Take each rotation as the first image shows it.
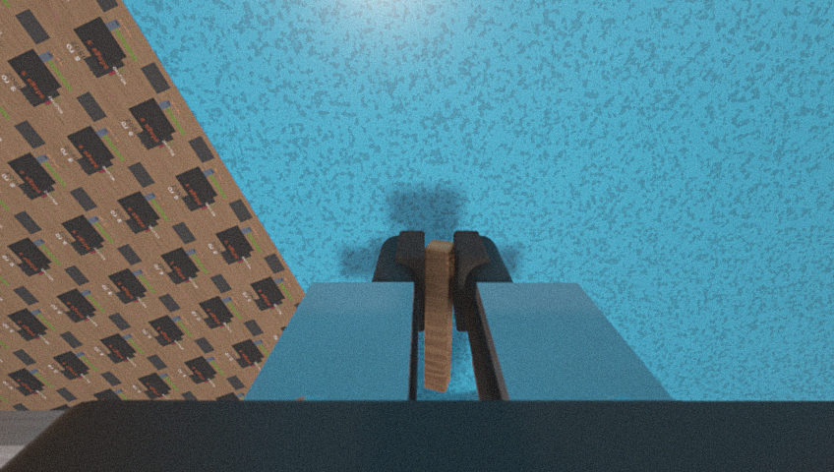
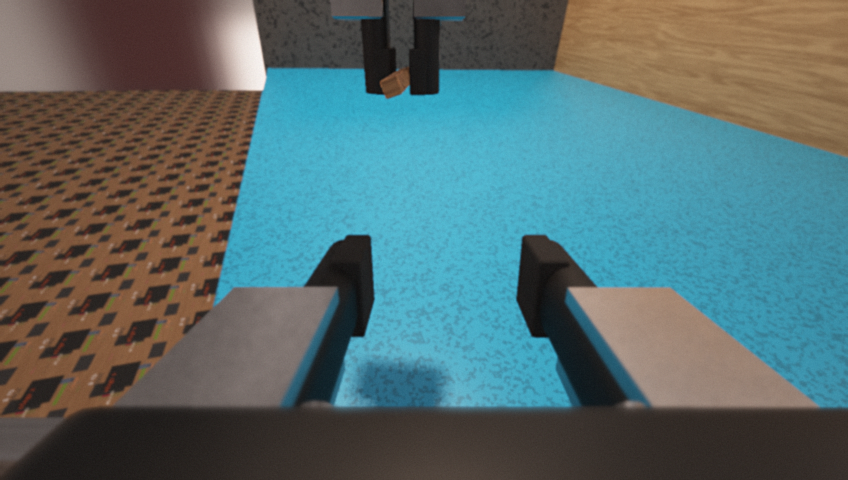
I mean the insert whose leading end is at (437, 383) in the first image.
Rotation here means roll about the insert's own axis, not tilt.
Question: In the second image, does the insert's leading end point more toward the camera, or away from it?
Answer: toward

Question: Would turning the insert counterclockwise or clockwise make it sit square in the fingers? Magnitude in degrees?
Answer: counterclockwise, 19°
